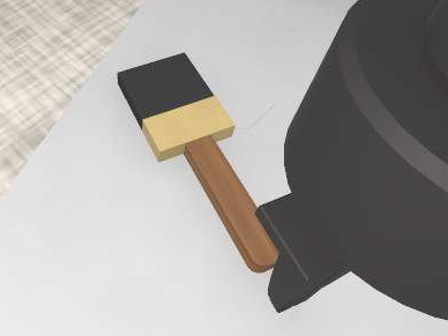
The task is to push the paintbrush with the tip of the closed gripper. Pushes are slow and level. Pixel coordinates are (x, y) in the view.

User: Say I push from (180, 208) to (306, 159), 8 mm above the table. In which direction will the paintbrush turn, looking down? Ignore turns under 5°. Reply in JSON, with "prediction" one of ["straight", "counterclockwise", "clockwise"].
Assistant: {"prediction": "counterclockwise"}
